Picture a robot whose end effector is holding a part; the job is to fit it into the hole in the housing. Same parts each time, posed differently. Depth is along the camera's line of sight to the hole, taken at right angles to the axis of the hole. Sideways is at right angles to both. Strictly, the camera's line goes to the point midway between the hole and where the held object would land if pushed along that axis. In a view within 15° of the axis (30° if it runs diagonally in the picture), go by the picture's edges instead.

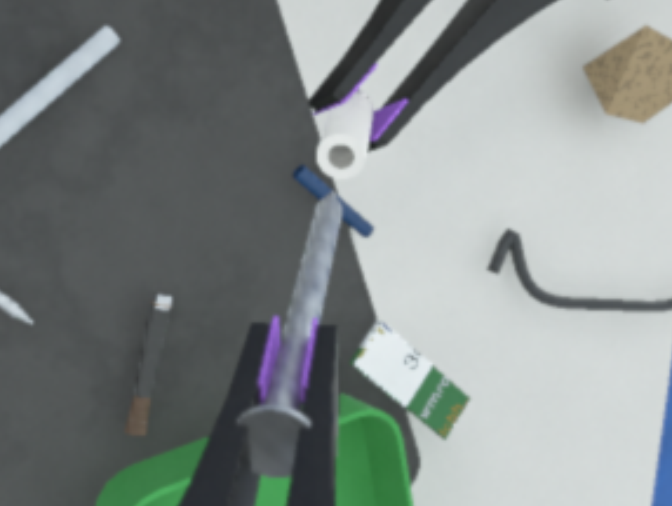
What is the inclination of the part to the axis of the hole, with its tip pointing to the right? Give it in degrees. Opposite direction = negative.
0
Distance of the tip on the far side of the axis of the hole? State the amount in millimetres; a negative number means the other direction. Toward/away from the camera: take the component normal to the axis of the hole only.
0.1

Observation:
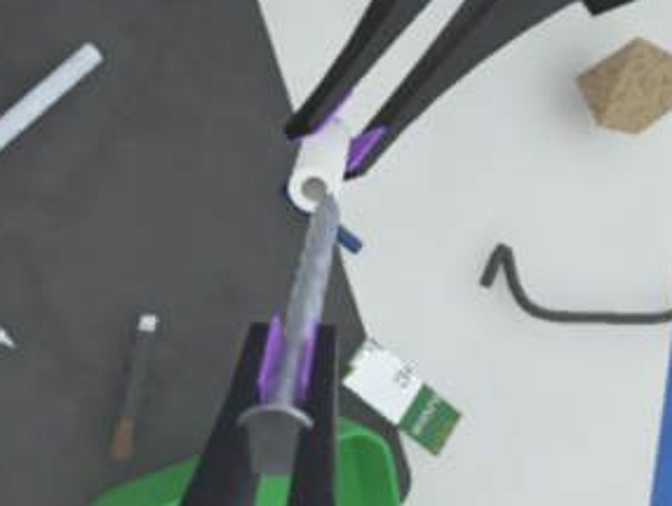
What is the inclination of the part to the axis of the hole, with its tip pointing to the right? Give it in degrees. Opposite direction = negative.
0
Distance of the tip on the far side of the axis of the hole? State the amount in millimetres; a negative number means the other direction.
-4.9

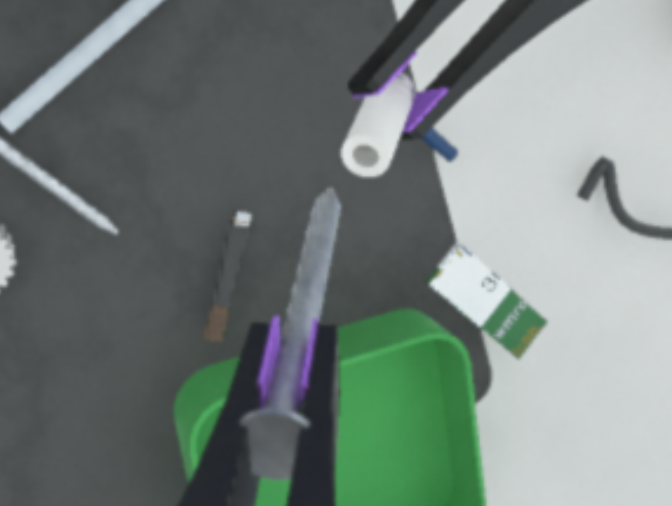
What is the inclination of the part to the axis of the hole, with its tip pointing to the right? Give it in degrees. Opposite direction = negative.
-6
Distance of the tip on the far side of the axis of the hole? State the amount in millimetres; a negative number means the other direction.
-1.4

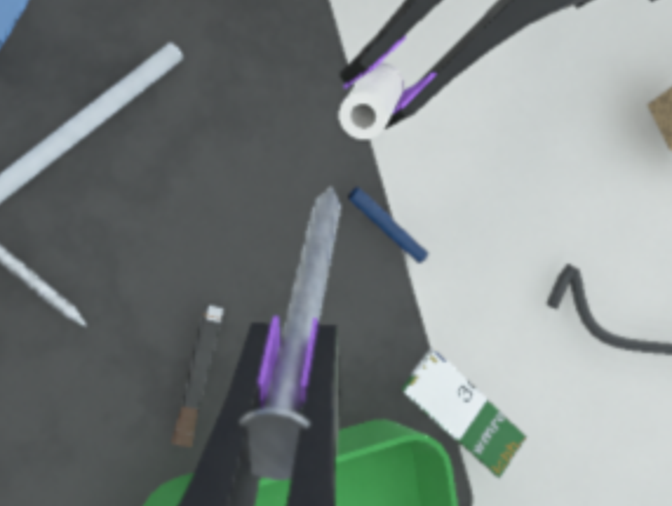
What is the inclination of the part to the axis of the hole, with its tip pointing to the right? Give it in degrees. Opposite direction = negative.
-8
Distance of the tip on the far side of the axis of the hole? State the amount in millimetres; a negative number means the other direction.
8.6

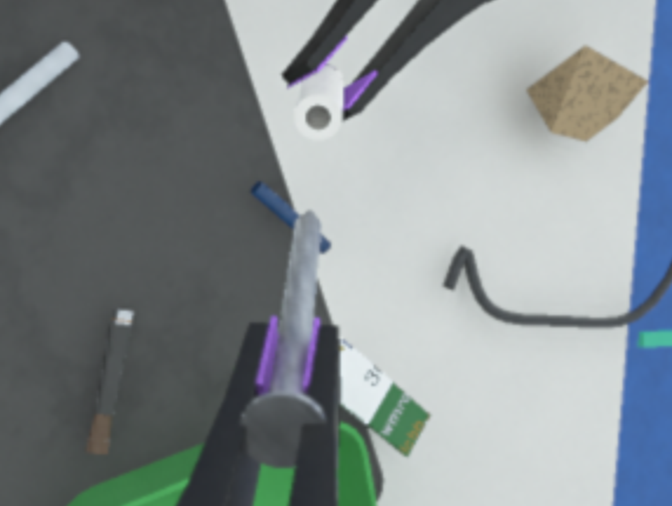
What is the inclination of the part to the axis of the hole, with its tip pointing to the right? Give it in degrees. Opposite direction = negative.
0
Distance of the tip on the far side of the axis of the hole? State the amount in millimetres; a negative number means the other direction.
11.8
